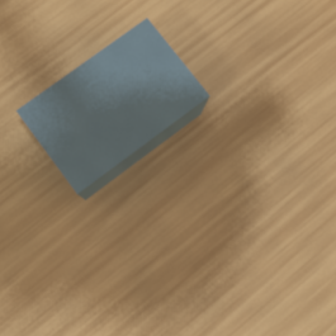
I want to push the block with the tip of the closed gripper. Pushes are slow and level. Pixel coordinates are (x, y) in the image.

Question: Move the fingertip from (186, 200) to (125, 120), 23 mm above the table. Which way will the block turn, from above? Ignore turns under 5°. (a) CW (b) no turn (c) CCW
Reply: b
